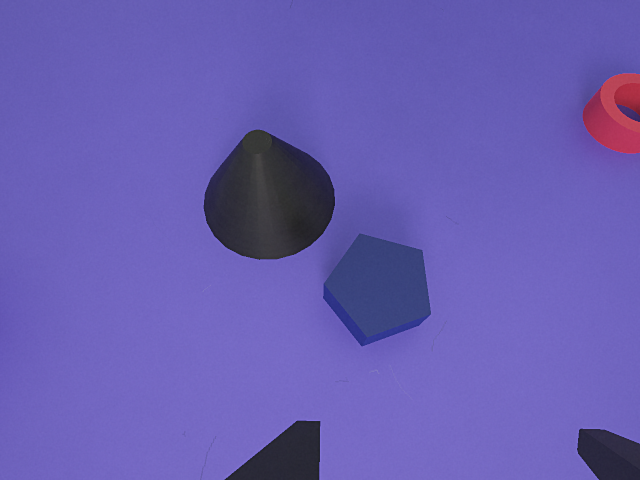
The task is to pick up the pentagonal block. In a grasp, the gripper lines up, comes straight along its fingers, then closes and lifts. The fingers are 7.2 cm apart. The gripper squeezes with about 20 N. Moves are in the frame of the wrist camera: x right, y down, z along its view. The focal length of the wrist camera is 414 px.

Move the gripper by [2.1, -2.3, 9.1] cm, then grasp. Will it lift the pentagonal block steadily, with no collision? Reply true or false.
false

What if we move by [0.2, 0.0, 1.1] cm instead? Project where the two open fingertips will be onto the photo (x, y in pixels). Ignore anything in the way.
[325, 416] and [561, 422]

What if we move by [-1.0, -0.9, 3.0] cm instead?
[291, 366] and [496, 372]
